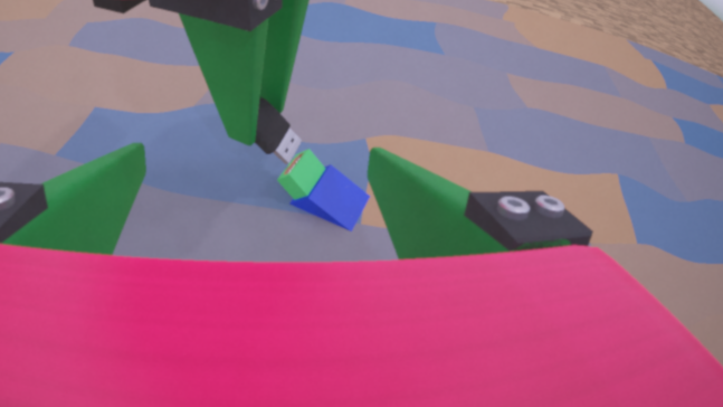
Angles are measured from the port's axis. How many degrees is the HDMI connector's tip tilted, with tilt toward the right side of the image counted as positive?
4°
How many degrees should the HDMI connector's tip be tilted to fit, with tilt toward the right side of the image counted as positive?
-4°
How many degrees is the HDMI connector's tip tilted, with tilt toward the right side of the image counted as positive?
4°
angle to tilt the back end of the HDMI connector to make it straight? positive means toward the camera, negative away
-7°
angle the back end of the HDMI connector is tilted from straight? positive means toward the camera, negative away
+7°
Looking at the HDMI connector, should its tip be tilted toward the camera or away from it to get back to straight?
toward
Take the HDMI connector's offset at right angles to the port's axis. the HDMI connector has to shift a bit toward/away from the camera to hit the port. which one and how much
away, 4 mm
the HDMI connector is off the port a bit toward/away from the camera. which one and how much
toward, 4 mm
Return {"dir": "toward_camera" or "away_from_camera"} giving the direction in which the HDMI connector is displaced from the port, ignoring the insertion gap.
{"dir": "toward_camera"}
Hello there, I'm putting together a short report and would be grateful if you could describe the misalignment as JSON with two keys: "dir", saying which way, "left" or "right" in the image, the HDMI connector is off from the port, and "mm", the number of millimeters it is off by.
{"dir": "right", "mm": 3}
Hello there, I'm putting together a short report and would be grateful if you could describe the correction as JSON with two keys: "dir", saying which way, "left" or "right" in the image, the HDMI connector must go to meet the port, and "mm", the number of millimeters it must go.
{"dir": "left", "mm": 3}
